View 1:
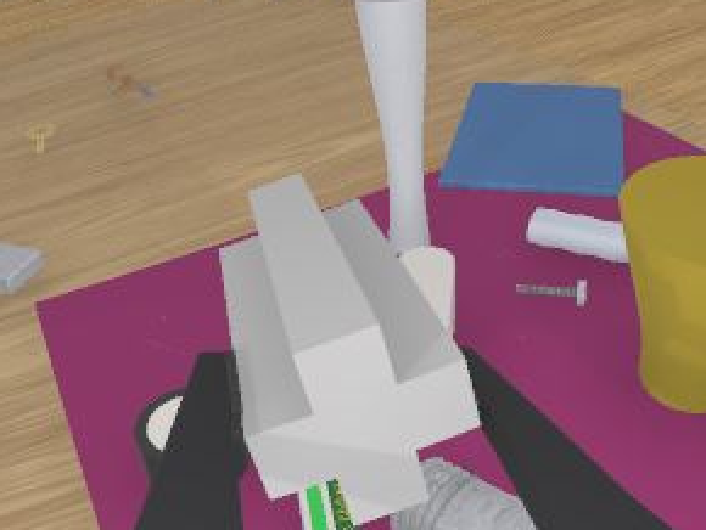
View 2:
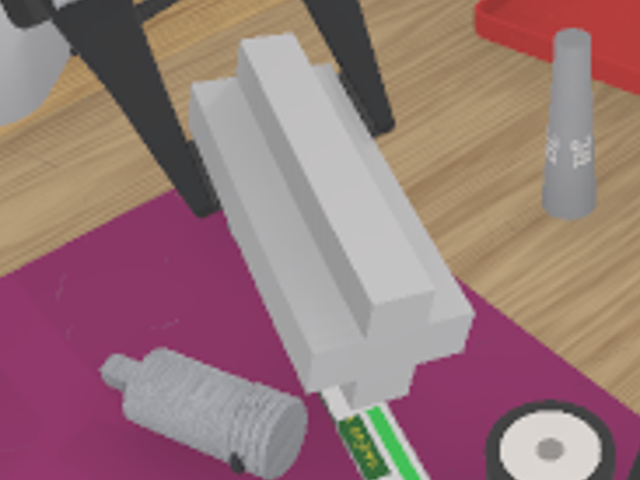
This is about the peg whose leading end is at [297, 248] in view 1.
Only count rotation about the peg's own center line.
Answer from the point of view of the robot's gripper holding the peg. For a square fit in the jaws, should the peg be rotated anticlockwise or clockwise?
clockwise
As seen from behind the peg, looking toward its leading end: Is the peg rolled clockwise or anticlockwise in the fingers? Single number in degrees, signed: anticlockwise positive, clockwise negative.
21
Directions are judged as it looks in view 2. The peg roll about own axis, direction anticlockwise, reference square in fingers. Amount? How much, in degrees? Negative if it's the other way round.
-21
